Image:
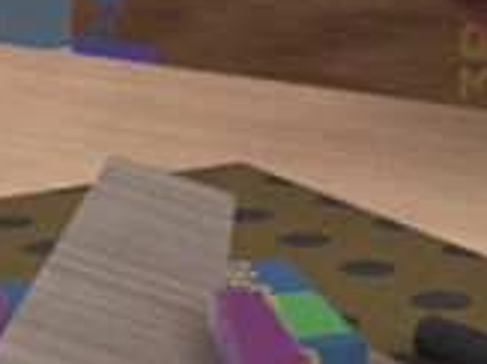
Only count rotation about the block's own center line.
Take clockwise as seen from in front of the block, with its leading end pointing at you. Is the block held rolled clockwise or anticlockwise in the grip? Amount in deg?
18° anticlockwise
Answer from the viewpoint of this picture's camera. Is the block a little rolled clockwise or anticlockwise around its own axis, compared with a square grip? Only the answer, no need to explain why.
Clockwise
